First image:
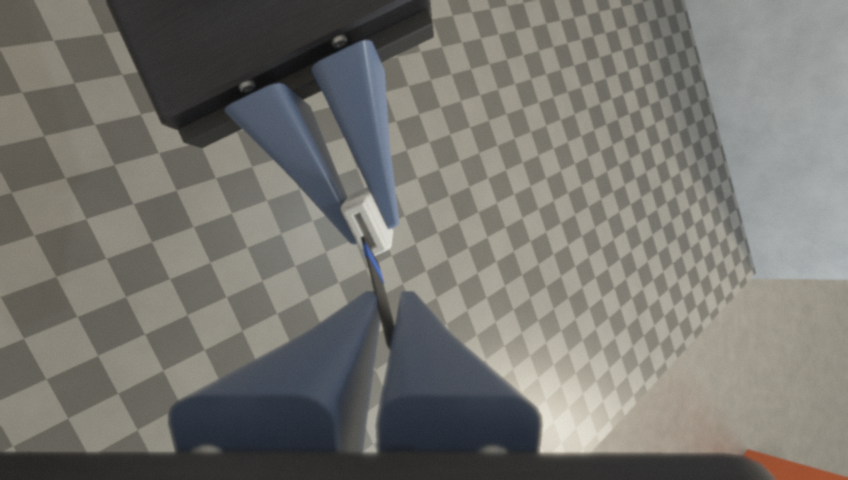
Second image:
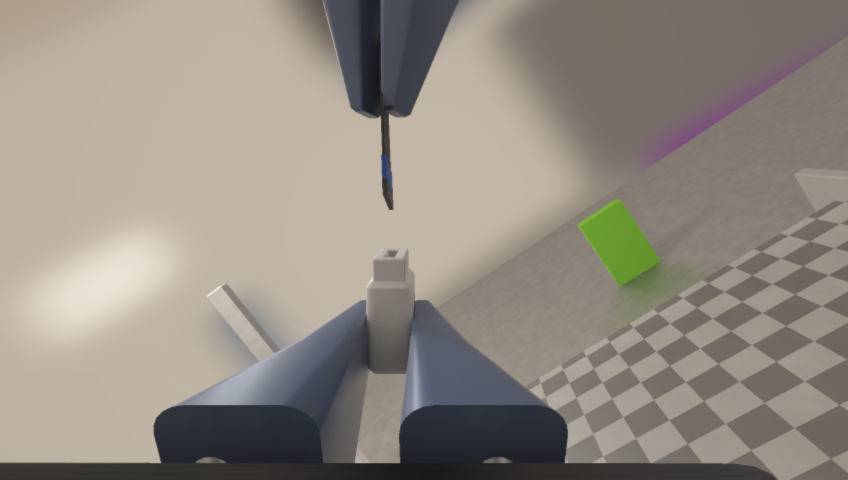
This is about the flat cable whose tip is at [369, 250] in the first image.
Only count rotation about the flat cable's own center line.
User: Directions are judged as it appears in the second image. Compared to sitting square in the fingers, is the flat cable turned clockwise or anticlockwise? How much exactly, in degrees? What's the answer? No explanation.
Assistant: clockwise, 19.4 degrees
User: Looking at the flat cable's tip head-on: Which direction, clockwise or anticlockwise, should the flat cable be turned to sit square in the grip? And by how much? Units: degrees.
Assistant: anticlockwise, 19.4 degrees
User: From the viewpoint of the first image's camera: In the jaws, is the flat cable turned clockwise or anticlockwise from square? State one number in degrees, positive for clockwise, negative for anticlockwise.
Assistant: -19.4
